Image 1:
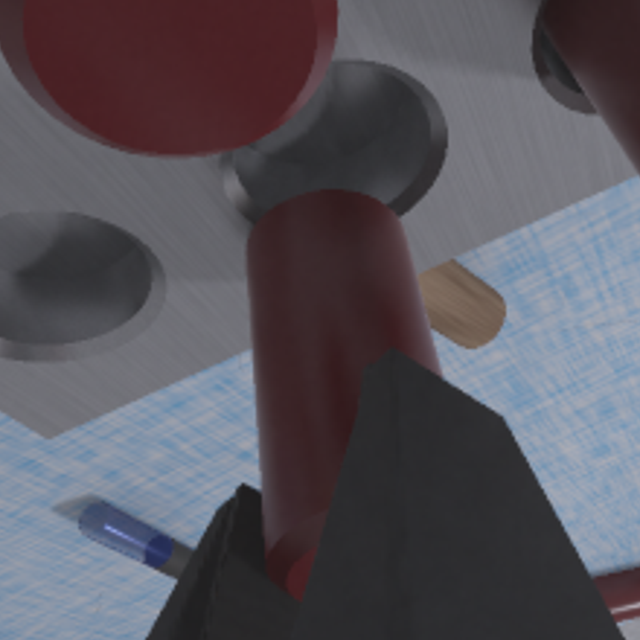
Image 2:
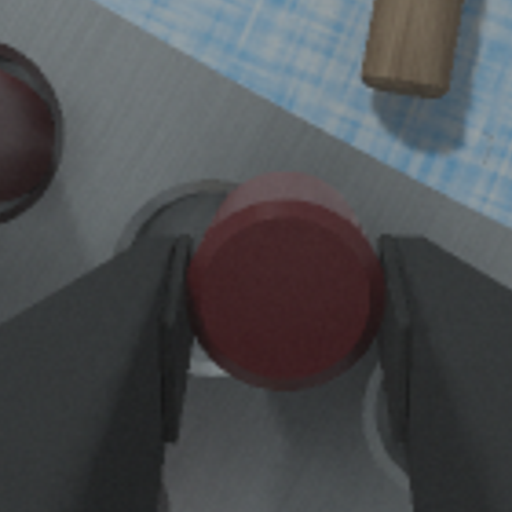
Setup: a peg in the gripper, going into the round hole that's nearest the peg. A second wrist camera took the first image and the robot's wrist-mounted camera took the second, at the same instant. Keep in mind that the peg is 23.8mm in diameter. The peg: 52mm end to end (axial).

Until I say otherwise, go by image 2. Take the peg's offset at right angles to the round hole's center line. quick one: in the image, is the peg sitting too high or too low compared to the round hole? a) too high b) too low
a
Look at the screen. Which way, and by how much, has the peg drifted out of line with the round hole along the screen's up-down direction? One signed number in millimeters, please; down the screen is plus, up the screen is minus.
-5.9 mm
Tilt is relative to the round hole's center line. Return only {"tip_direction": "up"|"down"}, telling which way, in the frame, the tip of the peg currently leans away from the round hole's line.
{"tip_direction": "up"}
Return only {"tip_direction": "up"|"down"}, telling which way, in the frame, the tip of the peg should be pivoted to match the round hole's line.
{"tip_direction": "down"}
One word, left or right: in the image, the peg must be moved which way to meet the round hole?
left
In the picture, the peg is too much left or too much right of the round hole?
Too much right
